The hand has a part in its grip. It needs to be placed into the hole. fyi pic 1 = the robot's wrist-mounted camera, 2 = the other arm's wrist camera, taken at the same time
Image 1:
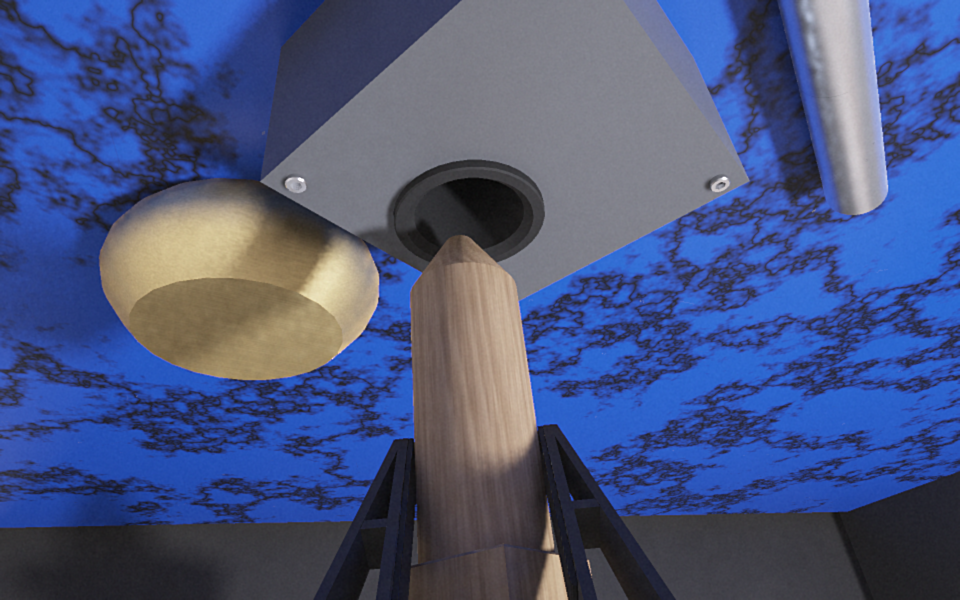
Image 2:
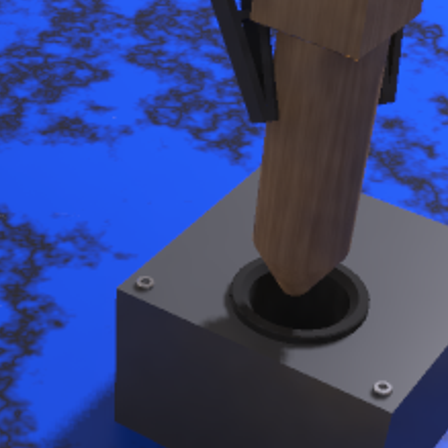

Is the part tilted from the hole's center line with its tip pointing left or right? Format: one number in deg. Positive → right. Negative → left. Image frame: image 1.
0
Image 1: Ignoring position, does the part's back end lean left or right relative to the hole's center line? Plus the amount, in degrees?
0 deg
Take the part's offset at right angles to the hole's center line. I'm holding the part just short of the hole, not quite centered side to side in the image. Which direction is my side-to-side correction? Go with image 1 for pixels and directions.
Rightward.
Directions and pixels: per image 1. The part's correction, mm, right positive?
3 mm
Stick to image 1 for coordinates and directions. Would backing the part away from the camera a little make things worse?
Yes
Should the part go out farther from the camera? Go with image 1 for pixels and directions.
No
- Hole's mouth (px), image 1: x=470, y=223
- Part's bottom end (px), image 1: x=459, y=243
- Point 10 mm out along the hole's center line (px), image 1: x=473, y=256
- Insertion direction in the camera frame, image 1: [-0.08, -0.83, 0.55]
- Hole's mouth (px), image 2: x=300, y=292
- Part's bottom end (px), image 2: x=294, y=287
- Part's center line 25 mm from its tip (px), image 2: x=307, y=204
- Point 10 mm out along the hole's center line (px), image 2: x=304, y=260
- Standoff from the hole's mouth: 4 mm
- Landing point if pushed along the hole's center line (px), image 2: x=292, y=299
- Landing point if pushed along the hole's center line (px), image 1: x=457, y=231
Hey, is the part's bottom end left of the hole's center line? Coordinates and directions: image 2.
Yes
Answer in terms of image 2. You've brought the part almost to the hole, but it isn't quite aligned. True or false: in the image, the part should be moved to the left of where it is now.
False
